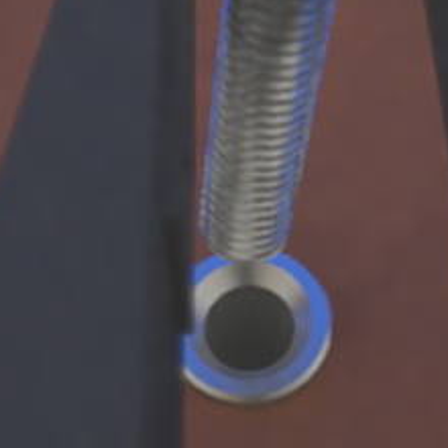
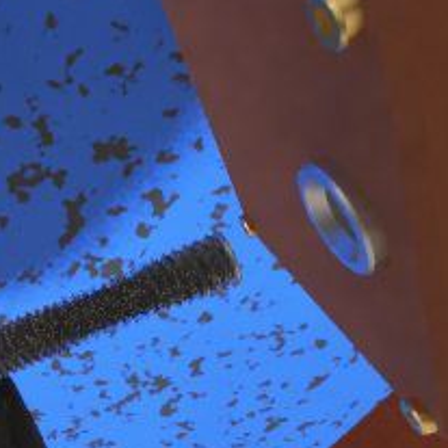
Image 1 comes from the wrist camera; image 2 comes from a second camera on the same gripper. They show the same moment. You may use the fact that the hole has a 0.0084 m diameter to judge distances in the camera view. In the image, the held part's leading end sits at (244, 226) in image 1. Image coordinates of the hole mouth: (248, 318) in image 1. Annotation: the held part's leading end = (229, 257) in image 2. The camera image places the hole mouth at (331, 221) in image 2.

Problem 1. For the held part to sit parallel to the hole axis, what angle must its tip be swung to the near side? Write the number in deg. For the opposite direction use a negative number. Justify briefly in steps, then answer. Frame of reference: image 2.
If it were straight, the held part would be seen about 84° from end-on
It's seen about 79° from end-on
Its tail end leans 84 - 79 = 5° to the near side, so its tip points to the far side
Final answer: +5
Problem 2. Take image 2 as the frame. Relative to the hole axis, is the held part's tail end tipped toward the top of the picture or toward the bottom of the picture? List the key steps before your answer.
Tip at (229, 257)
30 mm back along its center line: (15, 344)
If it were straight, that would be at (26, 360)
The difference has a component of 18.0 px toward the top of the picture
At about 6.73 px/mm, that's 18.0 / 6.73 = 2.7 mm
Its tail end leans asin(2.7 / 30) = 5° that way, so its tip points toward the bottom of the picture
Final answer: up
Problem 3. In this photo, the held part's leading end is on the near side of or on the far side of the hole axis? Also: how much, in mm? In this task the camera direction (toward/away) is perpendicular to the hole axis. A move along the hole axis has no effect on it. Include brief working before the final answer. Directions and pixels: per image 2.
Image 2: tip at (229, 257), hole at (331, 221)
Image 1: tip at (244, 226), hole at (248, 318)
Let g be the gap along the axis, d the offset away from image 2's camera, and s the offset downward in image 2
s ≈ -1.8 mm
In image 2 it looks 11.0 mm out along the axis: 0.97 g + 0.24 d = 11.0
In image 1 it looks 0.2 mm across the axis (right is positive): -0.66 d - 0.76 s = 0.2
Solving: g = 10.9 mm, d = 1.8 mm
Final answer: 1.8 mm to the far side
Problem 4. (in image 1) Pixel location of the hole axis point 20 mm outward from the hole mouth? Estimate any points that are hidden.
(240, 191)
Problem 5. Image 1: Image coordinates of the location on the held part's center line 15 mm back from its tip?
(260, 120)
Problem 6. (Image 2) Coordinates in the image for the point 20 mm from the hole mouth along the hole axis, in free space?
(167, 303)
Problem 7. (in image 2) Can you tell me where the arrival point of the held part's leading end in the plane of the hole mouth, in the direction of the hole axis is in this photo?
(319, 210)
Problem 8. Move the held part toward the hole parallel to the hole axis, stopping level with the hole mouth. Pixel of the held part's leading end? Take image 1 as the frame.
(248, 292)
